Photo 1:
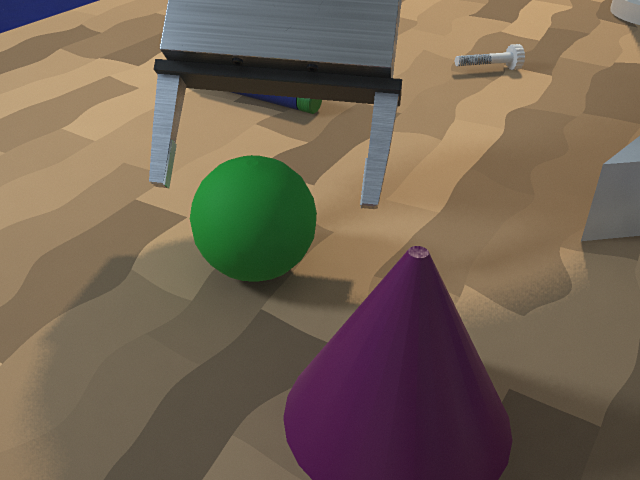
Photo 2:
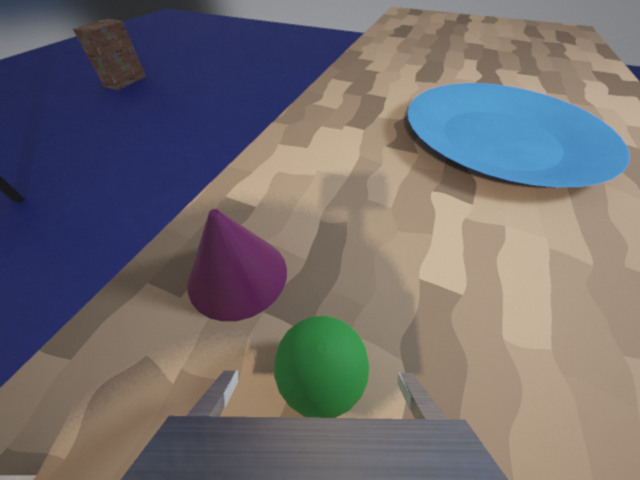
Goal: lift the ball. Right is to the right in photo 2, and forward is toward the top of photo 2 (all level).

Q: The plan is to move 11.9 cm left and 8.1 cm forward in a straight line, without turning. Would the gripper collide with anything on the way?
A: Yes.
